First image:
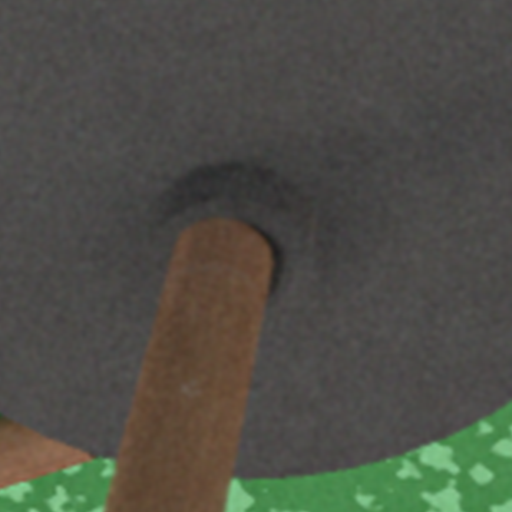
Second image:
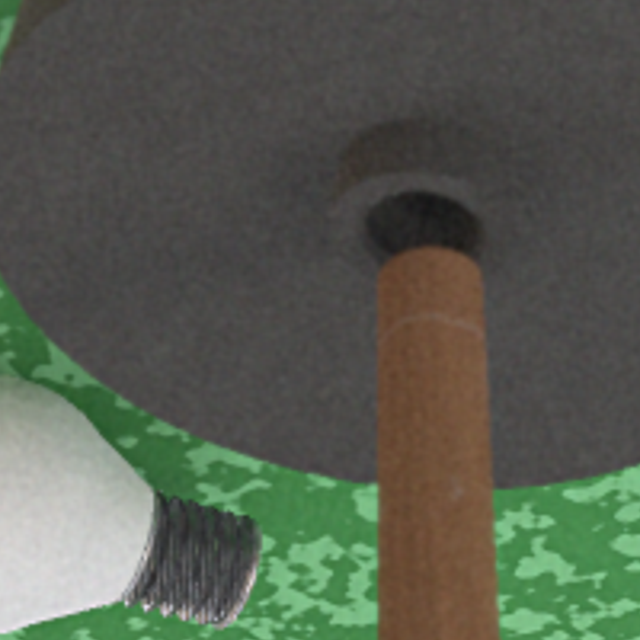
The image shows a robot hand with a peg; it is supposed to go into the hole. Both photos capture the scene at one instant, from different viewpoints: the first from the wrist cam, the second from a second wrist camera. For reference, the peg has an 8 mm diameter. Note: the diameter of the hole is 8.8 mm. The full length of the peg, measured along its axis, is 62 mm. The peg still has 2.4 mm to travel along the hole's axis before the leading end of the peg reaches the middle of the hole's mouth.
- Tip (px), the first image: (222, 260)
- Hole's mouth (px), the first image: (231, 270)
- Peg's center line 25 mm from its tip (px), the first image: (174, 468)
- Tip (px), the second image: (429, 281)
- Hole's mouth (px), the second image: (421, 234)
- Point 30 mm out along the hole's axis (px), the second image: (378, 582)
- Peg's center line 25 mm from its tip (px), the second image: (437, 569)
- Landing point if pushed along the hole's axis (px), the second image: (432, 257)
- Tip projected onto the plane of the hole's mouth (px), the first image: (223, 242)
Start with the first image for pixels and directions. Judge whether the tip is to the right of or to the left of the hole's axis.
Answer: Left
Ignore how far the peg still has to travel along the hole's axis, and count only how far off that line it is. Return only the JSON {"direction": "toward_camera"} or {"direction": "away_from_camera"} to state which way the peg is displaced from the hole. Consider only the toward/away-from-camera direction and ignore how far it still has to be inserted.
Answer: {"direction": "toward_camera"}
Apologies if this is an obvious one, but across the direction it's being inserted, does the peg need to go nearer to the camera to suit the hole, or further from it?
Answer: further
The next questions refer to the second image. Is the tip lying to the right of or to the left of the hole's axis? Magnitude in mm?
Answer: Right, 1.0 mm
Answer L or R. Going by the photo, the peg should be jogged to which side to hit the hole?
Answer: L
